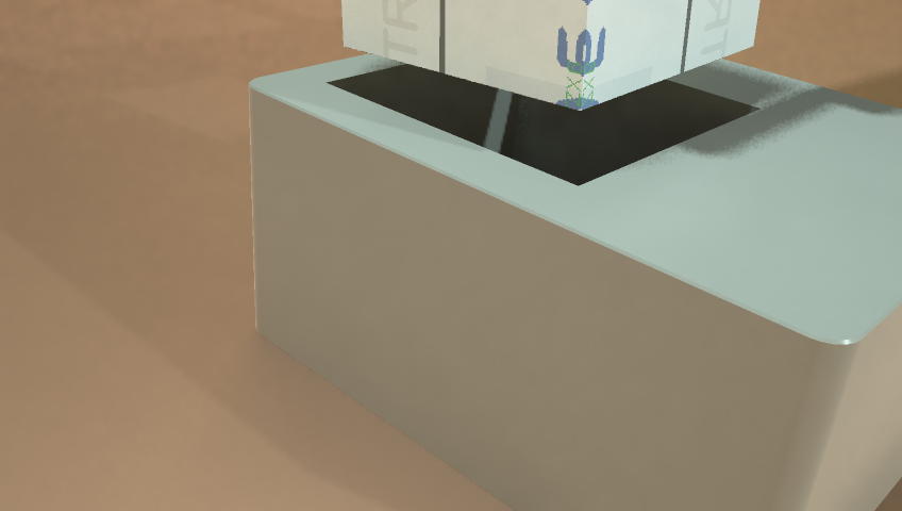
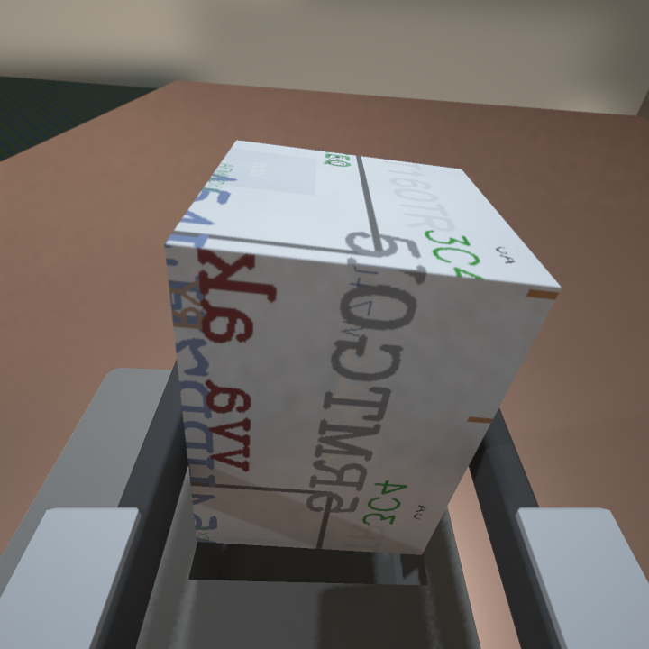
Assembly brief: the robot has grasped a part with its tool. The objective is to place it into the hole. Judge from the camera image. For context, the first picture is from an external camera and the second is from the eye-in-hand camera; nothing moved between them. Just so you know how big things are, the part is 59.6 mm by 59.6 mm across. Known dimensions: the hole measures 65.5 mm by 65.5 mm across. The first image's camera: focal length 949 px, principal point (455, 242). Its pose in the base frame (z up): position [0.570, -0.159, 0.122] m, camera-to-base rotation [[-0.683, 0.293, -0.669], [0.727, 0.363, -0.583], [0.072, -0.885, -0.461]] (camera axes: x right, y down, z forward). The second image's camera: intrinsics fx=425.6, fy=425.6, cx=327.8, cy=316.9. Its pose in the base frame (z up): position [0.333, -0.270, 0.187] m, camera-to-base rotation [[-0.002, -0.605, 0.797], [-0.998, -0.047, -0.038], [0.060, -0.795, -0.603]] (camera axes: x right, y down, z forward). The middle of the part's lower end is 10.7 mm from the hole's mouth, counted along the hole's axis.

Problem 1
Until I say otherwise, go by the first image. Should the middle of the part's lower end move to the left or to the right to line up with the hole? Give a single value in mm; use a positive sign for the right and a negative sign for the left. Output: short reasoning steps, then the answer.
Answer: Bottom at (549, 46), hole at (546, 95)
Gap along the axis ≈ 10.7 mm
Pushed straight in, it lands at (543, 96)
Its miss has a component of 2.5 px to the left
Scale that way ≈ 4.77 px/mm
Offset = 2.5 / 4.77 = 0.5 mm
So: 0.5
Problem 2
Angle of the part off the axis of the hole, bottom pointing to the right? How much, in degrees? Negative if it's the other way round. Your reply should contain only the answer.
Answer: 4
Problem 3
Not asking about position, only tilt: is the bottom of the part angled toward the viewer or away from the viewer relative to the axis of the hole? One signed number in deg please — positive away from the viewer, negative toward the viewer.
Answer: -1
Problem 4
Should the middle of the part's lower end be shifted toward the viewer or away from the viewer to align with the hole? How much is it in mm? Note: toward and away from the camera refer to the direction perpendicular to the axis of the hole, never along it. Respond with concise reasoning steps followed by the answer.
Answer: The first image: bottom at (549, 46), hole at (546, 95)
The second image: bottom at (314, 453), hole at (312, 474)
Let g be the gap along the axis, d the offset away from the first image's camera, and s the offset to the right in the first image
s ≈ -0.5 mm
In the first image it looks 9.9 mm out along the axis: 0.95 g + 0.31 d = 9.9
In the second image it looks 6.4 mm out along the axis: 0.54 g - 0.66 d - 0.52 s = 6.4
Solving: g = 10.6 mm, d = -0.6 mm
So: Away, 0.6 mm
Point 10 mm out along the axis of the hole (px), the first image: (552, 49)
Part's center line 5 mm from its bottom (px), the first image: (551, 22)
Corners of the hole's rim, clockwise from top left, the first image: (325, 82), (525, 36), (761, 108), (578, 186)
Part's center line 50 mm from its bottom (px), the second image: (335, 330)
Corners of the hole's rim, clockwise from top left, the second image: (231, 397), (397, 403), (428, 585), (188, 579)
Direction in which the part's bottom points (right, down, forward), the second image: [-0.12, 0.80, 0.58]
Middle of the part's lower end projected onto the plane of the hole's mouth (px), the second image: (312, 472)
